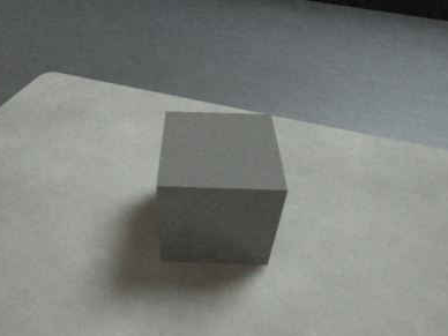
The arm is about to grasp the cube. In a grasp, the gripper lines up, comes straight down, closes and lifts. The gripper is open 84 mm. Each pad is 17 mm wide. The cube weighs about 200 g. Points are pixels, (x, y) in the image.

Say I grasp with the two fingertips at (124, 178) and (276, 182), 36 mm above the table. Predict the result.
It's held firmly, and lifts cleanly.
